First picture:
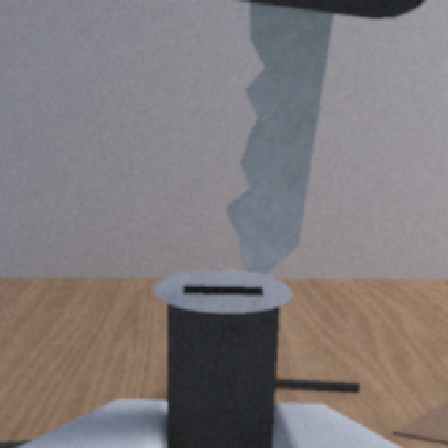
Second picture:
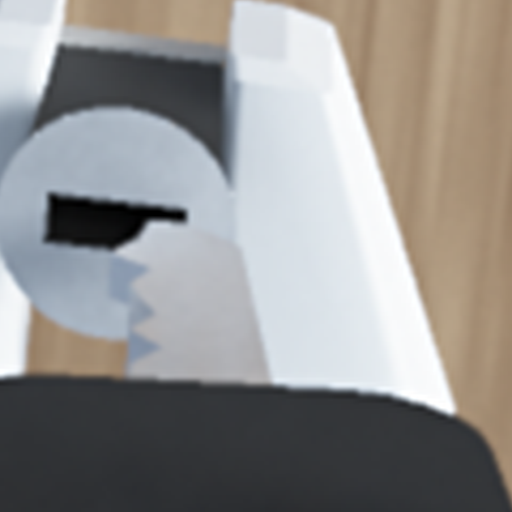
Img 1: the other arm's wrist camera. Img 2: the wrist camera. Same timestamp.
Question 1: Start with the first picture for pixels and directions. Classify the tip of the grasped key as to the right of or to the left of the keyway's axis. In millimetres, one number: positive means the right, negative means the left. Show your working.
Tip at (255, 268), keyway at (223, 290)
Gap along the axis ≈ 2.2 mm
Pushed straight in, it lands at (254, 291)
Its miss has a component of 31.1 px to the right
Scale that way ≈ 10.43 px/mm
Offset = 31.1 / 10.43 = 3.0 mm
Answer: 3.0
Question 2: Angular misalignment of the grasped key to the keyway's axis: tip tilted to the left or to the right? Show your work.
Tip at (255, 268)
20 mm back along its center line: (284, 45)
If it were straight, that would be at (263, 43)
The difference has a component of 21.0 px to the right
At about 11.59 px/mm, that's 21.0 / 11.59 = 1.8 mm
Its back end leans asin(1.8 / 20) = 5° that way, so its tip points to the left
Answer: Left
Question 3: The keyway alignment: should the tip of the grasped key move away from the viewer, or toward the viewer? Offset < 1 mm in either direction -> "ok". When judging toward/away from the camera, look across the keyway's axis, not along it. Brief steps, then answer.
The first picture: tip at (255, 268), keyway at (223, 290)
The second picture: tip at (168, 244), keyway at (115, 225)
Let g be the gap along the axis, d the offset away from the first picture's camera, and s the offset to the right in the first picture
s ≈ 3.0 mm
In the first picture it looks 2.1 mm out along the axis: 0.95 g + 0.31 d - 0.01 s = 2.1
In the second picture it looks 0.5 mm out along the axis: 0.33 g - 0.94 d - 0.02 s = 0.5
Solving: g = 2.2 mm, d = 0.2 mm
Answer: ok
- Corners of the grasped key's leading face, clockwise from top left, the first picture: (243, 263), (265, 266), (267, 273), (244, 271)
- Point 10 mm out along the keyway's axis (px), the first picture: (225, 185)
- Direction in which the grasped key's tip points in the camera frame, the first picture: [-0.12, 0.90, 0.42]
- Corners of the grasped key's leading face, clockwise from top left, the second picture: (150, 221), (190, 224), (187, 267), (147, 265)
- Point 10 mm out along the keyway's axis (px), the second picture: (105, 290)
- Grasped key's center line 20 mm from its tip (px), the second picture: (192, 389)
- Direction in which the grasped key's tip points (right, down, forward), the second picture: [-0.13, -0.46, 0.88]
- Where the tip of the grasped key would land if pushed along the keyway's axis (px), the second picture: (170, 231)
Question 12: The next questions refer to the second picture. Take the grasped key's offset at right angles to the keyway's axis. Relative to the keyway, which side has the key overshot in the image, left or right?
Right
